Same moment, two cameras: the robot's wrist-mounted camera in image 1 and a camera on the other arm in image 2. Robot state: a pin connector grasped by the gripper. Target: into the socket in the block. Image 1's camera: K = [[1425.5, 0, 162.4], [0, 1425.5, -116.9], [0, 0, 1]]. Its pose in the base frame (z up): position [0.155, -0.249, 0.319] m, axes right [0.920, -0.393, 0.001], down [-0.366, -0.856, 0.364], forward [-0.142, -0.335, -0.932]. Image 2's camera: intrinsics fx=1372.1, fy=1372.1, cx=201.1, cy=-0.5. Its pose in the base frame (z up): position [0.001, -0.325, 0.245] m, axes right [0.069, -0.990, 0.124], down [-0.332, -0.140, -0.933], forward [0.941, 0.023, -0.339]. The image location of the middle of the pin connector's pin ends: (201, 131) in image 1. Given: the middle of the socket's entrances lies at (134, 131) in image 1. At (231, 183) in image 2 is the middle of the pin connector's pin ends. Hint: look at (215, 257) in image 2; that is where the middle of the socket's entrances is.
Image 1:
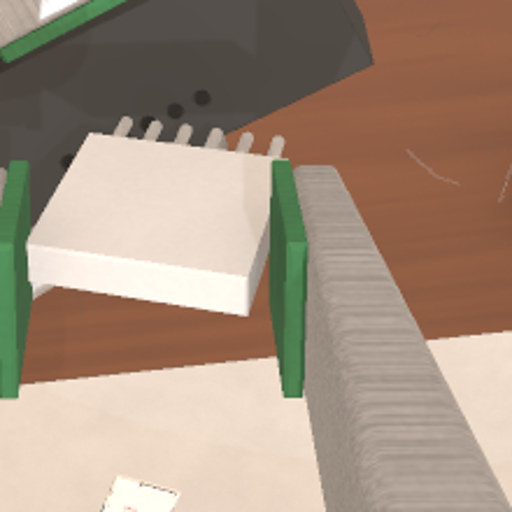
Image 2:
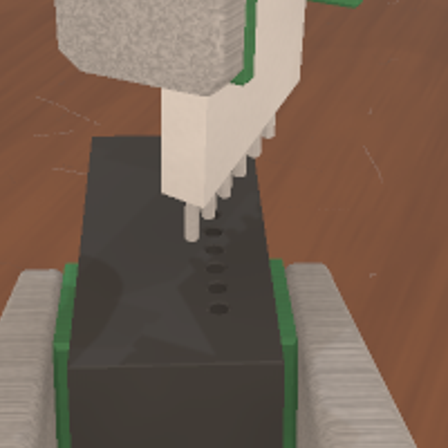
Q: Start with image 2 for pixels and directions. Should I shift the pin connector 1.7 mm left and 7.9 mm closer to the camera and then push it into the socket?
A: Not yet. Tilt the pin connector's back end 14° farther from the camera, pivoting on its leading end. Twist it 29° counterclockwise, as seen from its back end. Then make that move, and push it straight in.
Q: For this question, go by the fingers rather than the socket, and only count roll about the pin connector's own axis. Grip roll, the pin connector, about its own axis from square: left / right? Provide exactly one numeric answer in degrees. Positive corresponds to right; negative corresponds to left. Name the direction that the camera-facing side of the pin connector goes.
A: 1
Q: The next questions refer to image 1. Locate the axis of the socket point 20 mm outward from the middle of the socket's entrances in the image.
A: (120, 213)
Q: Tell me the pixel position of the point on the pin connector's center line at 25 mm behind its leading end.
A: (139, 268)
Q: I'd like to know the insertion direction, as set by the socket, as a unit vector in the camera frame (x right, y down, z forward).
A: [0.06, -0.25, 0.97]
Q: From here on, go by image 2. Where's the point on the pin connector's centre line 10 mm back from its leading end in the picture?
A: (235, 105)
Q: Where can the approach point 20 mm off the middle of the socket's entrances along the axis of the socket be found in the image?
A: (213, 67)
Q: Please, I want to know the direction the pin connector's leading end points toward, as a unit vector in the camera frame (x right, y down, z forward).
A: [-0.02, 0.83, 0.56]
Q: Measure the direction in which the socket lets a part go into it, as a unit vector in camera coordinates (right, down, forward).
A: [0.01, 0.94, 0.34]
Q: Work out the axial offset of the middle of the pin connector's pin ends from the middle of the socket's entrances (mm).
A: 4.0 mm
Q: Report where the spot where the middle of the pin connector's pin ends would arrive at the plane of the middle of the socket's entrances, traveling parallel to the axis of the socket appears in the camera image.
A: (231, 218)
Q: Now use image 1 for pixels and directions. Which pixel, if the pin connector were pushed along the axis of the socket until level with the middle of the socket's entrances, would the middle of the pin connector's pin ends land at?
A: (202, 116)
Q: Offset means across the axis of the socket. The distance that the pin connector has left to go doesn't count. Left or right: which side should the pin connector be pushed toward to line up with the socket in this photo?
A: left
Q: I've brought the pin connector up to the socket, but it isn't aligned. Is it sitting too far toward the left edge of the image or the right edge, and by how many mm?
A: The right edge, 7.5 mm
